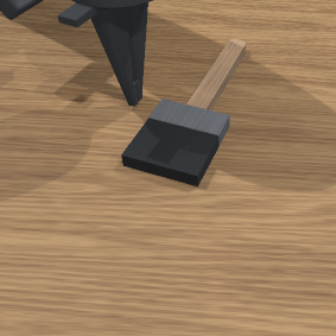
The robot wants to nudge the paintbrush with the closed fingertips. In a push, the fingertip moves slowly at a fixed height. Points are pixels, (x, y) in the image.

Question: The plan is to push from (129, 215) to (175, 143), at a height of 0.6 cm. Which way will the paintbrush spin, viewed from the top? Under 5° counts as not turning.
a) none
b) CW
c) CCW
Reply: a
